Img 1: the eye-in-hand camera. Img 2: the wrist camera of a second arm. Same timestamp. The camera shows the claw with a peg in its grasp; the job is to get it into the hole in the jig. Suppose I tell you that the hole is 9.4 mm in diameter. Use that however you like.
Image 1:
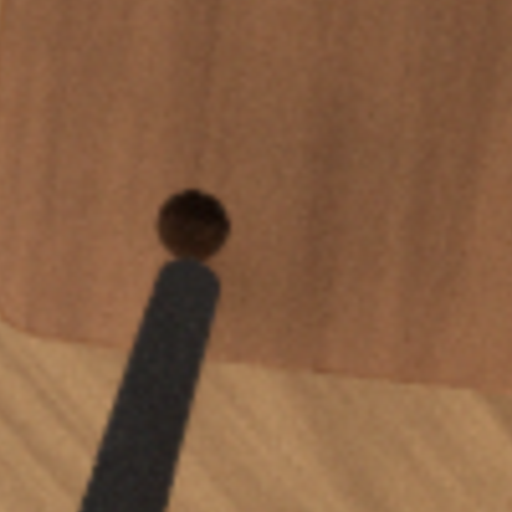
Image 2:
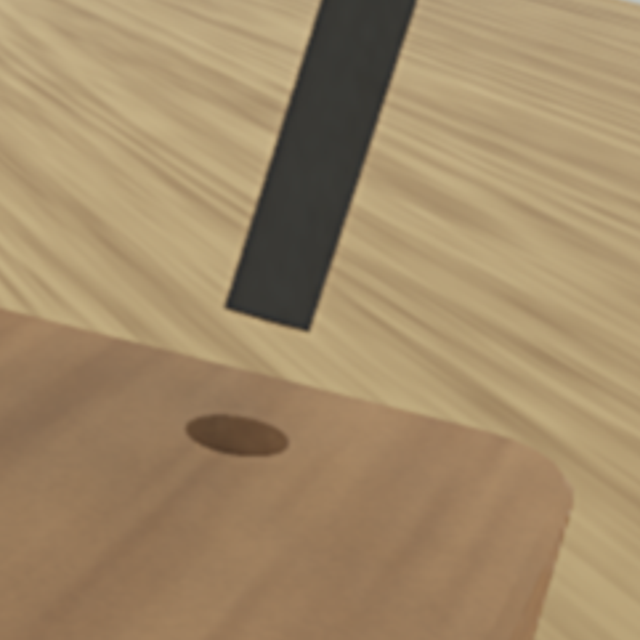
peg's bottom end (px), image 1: (188, 286)
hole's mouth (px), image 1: (193, 226)
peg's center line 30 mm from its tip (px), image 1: (141, 447)
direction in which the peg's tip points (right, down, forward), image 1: [0.08, -0.52, 0.85]
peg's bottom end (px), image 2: (266, 320)
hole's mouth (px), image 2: (237, 435)
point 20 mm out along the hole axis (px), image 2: (275, 218)
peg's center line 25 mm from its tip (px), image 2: (354, 45)
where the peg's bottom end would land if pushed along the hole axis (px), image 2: (249, 413)
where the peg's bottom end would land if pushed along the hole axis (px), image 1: (195, 271)
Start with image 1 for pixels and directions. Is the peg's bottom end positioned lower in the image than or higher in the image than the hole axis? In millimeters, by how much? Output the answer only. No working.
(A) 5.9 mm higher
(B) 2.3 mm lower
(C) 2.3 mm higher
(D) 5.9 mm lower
D
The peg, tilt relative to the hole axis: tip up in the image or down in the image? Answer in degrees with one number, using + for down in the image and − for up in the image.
-21
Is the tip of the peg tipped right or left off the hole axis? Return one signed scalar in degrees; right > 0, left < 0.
4
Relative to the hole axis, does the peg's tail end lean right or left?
left
